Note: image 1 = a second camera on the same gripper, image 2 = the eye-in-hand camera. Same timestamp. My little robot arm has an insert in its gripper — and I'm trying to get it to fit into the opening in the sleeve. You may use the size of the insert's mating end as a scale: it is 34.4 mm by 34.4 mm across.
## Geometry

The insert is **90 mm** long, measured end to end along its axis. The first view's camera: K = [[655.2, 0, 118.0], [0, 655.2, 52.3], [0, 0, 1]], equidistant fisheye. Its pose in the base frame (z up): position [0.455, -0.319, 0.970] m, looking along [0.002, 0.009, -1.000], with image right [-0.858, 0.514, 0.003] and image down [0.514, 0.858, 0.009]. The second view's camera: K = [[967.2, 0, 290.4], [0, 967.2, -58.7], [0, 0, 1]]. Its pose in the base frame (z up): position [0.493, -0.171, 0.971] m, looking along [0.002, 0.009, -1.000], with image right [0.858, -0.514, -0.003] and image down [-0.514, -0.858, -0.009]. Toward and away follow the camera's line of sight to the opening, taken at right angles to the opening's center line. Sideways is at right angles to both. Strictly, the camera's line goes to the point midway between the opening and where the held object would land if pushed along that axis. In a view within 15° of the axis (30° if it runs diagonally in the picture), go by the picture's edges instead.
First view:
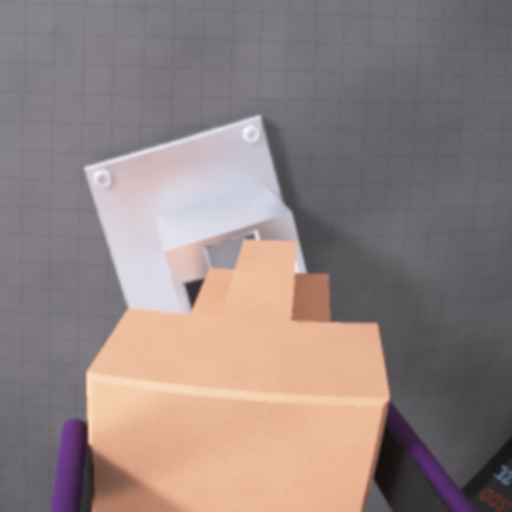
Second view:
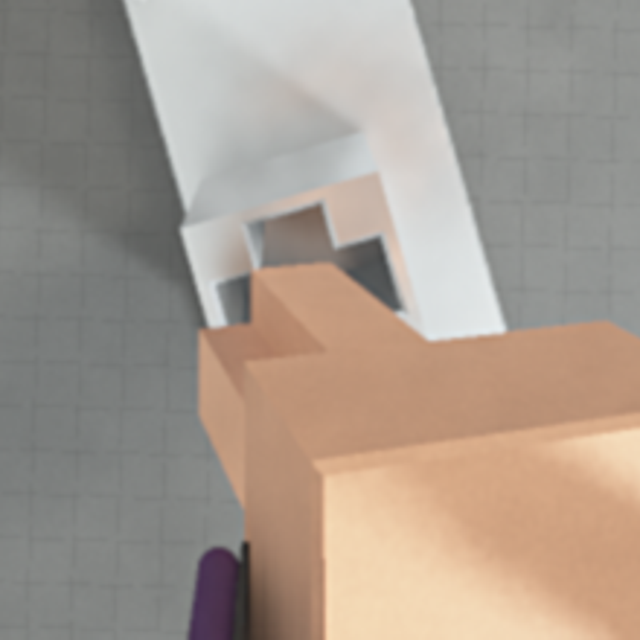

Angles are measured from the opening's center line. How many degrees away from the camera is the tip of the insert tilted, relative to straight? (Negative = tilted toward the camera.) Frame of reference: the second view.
3°

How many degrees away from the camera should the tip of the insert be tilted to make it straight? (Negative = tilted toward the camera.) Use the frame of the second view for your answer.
-3°

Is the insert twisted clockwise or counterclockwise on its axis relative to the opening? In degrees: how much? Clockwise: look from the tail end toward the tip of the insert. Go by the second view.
16° clockwise

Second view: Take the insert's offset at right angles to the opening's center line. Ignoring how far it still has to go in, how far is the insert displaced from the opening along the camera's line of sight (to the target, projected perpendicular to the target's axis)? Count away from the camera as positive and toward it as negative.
+5 mm

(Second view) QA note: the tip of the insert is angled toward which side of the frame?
Left

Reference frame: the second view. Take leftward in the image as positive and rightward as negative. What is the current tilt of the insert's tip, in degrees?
16°

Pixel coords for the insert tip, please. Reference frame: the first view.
[267, 295]

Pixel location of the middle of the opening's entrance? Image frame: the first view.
[244, 291]

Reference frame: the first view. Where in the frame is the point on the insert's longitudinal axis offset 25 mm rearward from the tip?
[260, 335]

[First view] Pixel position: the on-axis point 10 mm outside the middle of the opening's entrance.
[250, 302]

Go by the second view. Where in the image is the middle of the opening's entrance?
[308, 299]

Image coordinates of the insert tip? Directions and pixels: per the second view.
[292, 361]

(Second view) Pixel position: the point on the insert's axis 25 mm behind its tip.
[336, 416]

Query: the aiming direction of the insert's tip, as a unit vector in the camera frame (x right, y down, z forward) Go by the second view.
[-0.28, 0.07, 0.96]

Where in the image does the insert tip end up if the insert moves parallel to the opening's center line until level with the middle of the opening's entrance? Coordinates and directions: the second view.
[292, 324]

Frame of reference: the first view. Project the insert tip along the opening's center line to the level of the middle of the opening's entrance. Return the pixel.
[255, 275]

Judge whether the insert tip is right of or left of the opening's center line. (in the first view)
Right

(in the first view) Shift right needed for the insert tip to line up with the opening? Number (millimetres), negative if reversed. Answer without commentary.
-5
